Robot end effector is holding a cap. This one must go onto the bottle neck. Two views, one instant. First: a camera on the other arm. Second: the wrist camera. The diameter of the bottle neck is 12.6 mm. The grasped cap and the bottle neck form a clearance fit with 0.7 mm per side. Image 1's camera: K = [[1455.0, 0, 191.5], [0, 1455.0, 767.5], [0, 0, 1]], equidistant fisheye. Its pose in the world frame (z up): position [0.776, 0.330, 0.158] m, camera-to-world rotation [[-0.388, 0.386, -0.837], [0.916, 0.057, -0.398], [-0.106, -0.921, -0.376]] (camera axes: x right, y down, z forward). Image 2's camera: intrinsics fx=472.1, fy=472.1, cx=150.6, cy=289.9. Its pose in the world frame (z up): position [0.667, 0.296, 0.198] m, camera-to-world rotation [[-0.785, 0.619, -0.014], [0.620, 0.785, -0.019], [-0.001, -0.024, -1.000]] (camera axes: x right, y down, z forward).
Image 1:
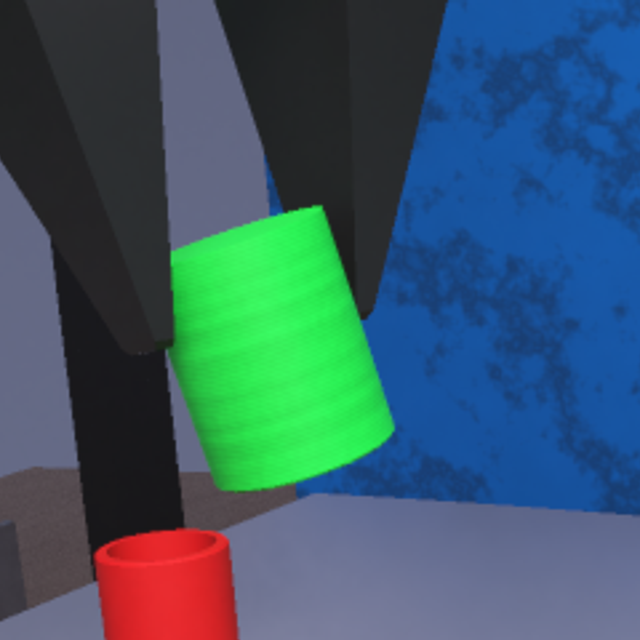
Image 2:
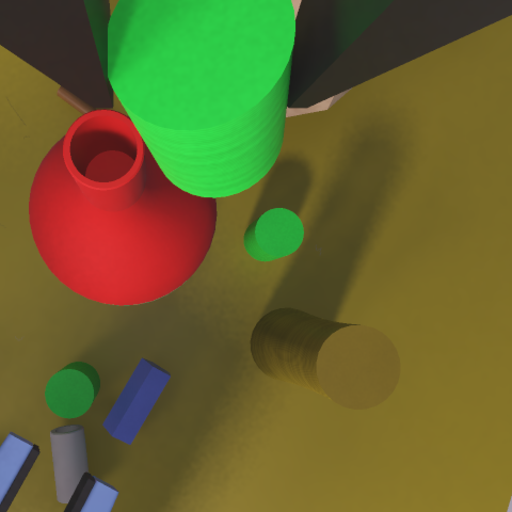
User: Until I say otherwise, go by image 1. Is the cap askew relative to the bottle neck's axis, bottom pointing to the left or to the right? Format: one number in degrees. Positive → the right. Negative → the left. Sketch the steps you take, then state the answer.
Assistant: Bottom at (305, 456)
20 mm back along its center line: (237, 261)
If it were straight, that would be at (285, 250)
The difference has a component of 49.4 px to the left
At about 10.7 px/mm, that's 49.4 / 10.7 = 4.6 mm
Its tail end leans asin(4.6 / 20) = 13° that way, so its bottom points to the right
Final answer: 13

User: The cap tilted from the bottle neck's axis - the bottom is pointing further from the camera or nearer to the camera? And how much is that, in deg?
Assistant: 3° further

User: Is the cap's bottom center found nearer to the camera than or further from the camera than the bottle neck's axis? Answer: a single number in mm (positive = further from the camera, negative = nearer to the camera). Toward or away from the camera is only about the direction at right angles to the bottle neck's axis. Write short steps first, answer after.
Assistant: Image 1: bottom at (305, 456), bottle neck at (161, 545)
Image 2: bottom at (216, 134), bottle neck at (103, 149)
Let g be the gap along the axis, d the offset away from image 1's camera, and s the offset to the right in image 1
s ≈ 14.3 mm
In image 1 it looks 7.1 mm out along the axis: 0.97 g + 0.23 d - 0.01 s = 7.1
In image 2 it looks 15.8 mm across the axis (right is positive): 0.73 d + 0.69 s = 15.8
Solving: g = 5.5 mm, d = 8.1 mm
Final answer: 8.1

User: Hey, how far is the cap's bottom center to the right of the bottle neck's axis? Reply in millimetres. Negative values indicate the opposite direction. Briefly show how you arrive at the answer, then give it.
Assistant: Bottom at (305, 456), bottle neck at (161, 545)
Gap along the axis ≈ 5.5 mm
Pushed straight on, it lands at (309, 511)
Its miss has a component of 151.3 px to the right
Scale that way ≈ 10.57 px/mm
Offset = 151.3 / 10.57 = 14.3 mm
Final answer: 14.3
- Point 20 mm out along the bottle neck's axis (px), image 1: (136, 330)
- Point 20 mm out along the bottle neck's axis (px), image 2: (85, 90)
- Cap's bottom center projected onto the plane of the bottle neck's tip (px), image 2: (211, 147)

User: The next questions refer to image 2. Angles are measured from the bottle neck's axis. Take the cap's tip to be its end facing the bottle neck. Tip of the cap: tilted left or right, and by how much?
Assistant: Right by 13°

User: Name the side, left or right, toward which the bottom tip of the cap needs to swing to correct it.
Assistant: left
